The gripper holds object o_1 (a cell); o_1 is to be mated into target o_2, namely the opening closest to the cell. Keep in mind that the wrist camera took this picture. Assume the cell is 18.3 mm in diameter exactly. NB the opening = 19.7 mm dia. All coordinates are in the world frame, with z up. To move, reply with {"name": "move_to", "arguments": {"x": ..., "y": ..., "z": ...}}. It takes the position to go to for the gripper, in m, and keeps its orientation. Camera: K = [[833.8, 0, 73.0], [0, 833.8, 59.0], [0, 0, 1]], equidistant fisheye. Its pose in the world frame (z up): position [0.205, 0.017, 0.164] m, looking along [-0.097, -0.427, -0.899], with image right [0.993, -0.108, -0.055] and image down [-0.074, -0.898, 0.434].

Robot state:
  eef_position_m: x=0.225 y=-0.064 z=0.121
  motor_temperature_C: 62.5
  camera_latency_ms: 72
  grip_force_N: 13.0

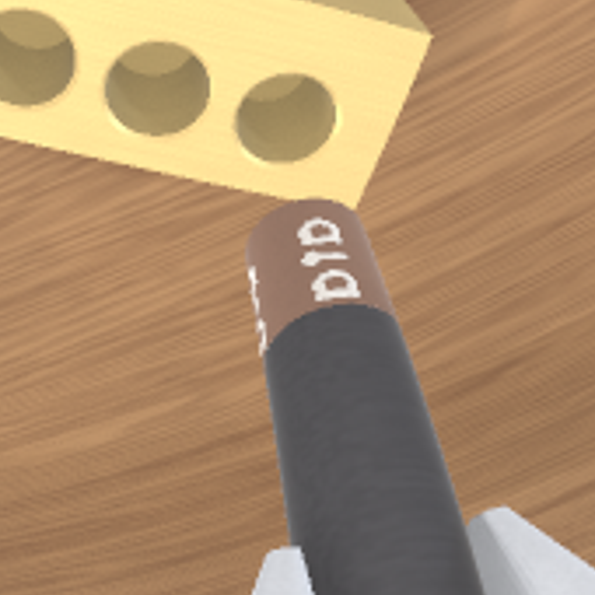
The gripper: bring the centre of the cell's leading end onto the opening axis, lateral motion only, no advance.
{"name": "move_to", "arguments": {"x": 0.229, "y": -0.066, "z": 0.121}}
